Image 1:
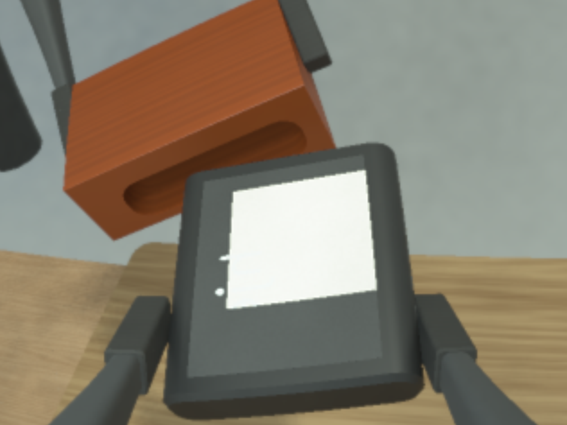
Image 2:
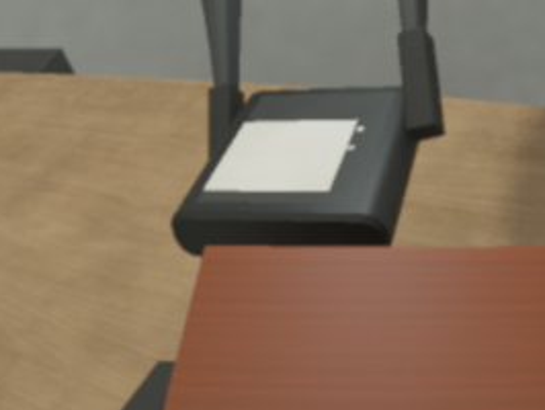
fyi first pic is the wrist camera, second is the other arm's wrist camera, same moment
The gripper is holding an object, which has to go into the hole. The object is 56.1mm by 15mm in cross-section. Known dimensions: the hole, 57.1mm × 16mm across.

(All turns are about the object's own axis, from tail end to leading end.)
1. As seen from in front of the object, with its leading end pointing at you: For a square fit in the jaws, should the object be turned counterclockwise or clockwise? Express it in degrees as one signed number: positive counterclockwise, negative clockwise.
14.0

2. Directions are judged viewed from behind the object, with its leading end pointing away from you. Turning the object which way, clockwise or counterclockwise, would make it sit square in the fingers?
clockwise

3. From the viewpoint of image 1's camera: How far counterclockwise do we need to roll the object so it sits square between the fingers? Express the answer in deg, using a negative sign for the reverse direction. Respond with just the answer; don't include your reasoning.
-14.0

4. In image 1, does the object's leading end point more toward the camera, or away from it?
away
